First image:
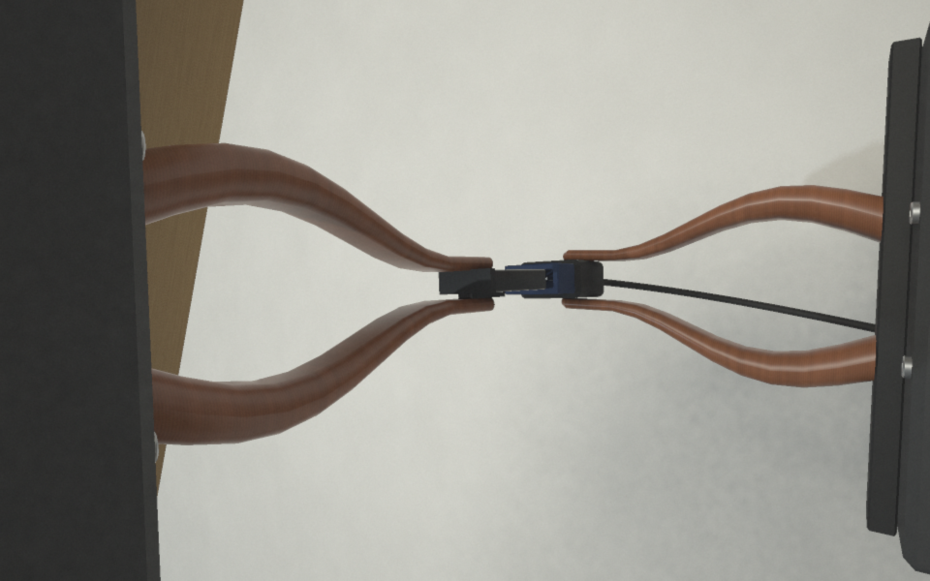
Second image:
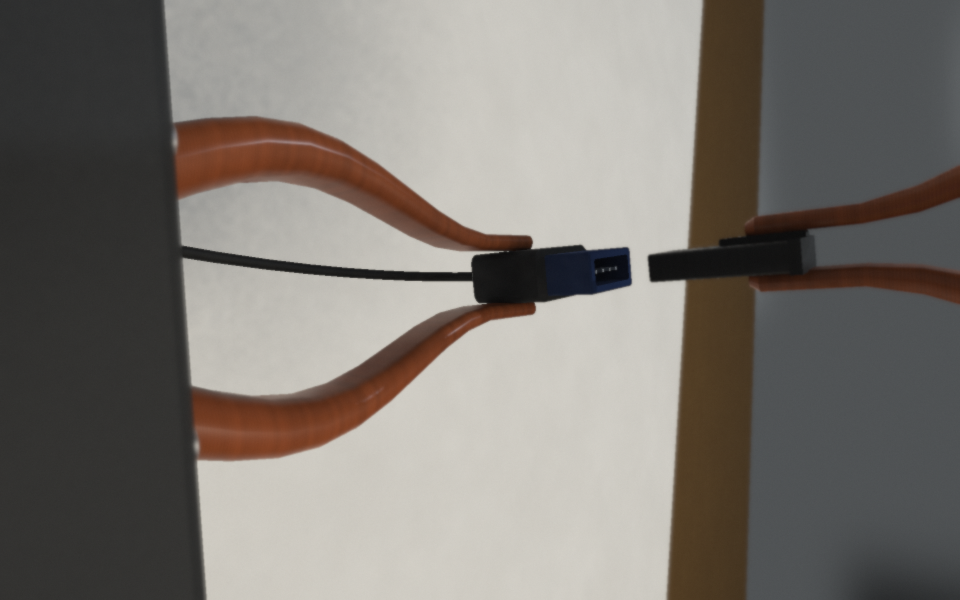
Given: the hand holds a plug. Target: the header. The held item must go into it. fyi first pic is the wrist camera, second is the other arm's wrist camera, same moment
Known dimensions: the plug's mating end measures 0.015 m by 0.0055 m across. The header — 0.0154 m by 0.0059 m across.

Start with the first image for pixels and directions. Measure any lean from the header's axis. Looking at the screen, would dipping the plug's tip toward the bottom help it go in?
Yes
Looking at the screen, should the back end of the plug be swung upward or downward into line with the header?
upward
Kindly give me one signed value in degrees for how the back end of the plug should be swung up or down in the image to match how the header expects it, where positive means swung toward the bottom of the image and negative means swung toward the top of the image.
-2°
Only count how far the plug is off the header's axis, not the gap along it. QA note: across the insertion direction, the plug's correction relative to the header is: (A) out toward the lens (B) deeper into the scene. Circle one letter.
B
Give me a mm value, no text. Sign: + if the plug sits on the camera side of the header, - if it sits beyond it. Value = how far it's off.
5.1
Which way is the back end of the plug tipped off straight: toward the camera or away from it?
The back end is tipped away from the camera.
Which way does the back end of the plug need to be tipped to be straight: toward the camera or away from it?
The back end needs to be tipped toward the camera.
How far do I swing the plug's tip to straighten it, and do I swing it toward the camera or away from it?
5°, away from the camera
